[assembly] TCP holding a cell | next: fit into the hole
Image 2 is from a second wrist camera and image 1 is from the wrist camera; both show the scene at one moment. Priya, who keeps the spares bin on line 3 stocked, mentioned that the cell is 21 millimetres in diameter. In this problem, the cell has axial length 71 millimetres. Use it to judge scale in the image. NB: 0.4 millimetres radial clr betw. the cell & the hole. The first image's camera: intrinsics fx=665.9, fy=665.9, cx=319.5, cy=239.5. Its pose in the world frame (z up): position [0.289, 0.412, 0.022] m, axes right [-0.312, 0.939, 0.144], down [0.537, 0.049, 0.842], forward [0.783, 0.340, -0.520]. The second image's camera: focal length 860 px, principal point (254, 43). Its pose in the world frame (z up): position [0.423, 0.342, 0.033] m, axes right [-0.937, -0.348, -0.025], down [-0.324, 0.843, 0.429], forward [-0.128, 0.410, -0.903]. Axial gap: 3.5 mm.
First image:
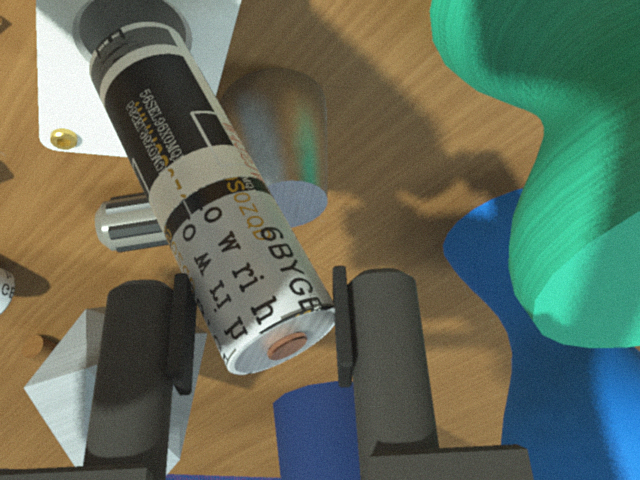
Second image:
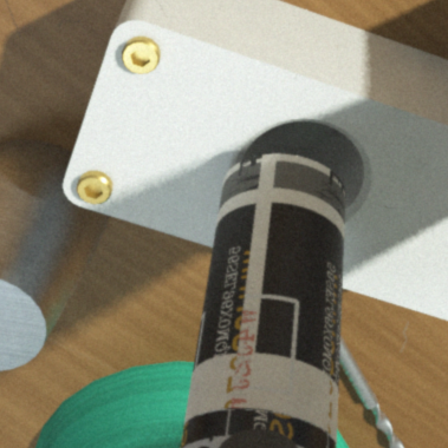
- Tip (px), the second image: (284, 190)
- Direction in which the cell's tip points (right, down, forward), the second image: [0.11, -0.70, 0.70]

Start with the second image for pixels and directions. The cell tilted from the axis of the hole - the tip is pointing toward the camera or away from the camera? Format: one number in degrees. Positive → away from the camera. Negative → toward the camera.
-19

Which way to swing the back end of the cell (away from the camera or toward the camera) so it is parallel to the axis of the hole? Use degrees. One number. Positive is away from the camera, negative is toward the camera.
-19
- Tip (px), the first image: (138, 61)

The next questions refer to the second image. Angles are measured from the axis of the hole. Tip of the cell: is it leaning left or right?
Right.
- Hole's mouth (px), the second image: (302, 178)
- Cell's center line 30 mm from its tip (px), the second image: (267, 358)
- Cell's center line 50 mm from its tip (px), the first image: (236, 249)
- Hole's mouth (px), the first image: (133, 38)
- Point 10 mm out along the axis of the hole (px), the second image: (303, 213)
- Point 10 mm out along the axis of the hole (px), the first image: (133, 72)
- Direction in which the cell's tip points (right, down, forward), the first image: [-0.47, -0.79, 0.40]
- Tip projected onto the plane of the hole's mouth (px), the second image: (284, 178)
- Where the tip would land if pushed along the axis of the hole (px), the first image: (138, 49)

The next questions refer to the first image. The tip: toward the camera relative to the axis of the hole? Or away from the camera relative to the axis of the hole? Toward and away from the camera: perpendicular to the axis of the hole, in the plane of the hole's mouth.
Away
